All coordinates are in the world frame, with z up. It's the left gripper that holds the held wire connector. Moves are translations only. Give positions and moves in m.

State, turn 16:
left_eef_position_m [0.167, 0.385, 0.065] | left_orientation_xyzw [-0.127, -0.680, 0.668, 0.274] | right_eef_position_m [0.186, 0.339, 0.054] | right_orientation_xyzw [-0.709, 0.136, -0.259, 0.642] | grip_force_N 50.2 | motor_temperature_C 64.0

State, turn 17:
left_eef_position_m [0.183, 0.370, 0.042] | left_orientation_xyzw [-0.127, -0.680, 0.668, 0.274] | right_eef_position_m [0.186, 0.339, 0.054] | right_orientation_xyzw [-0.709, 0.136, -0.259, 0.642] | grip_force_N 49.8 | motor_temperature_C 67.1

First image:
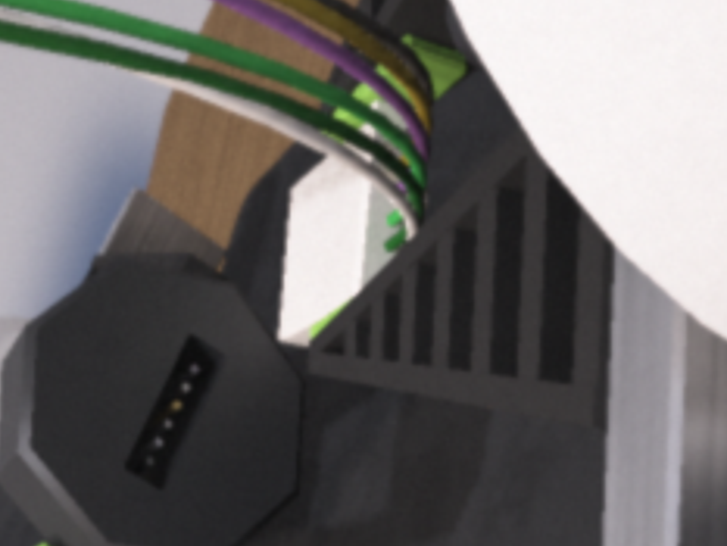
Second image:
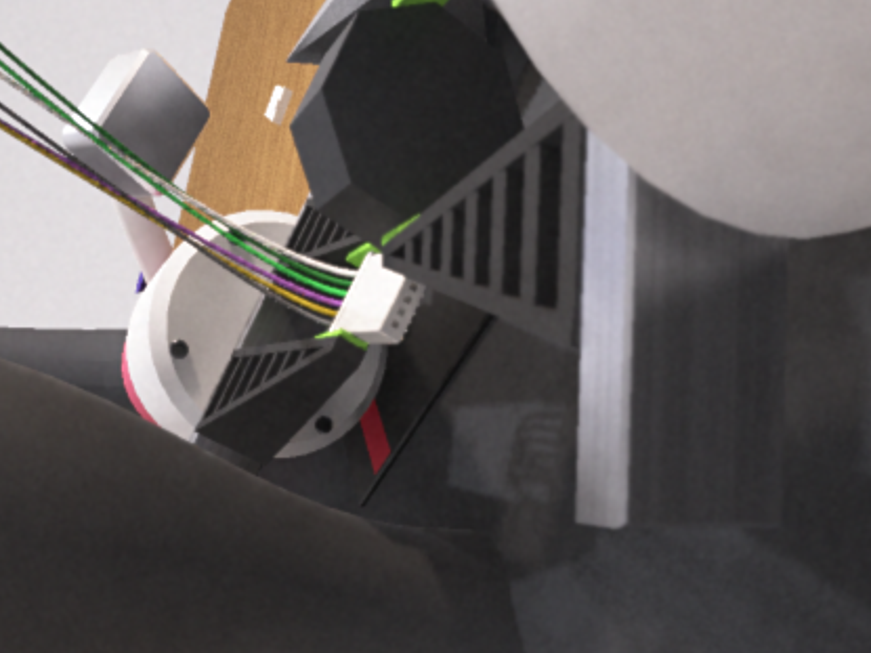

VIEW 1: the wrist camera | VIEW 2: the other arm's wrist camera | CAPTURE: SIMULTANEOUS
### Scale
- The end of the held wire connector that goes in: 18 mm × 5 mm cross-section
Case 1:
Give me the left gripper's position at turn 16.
[0.167, 0.385, 0.065]

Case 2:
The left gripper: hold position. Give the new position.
[0.183, 0.370, 0.042]
